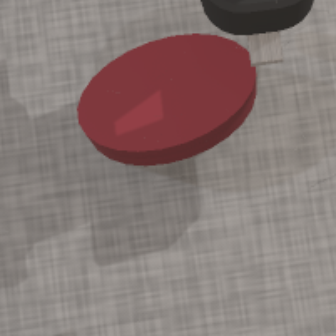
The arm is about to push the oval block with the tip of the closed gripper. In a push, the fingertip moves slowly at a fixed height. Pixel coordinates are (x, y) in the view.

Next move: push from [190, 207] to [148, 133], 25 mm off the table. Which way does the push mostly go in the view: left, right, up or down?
up

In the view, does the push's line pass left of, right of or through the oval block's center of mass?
Left of it

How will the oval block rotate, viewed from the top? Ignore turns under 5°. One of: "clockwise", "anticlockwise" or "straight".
clockwise
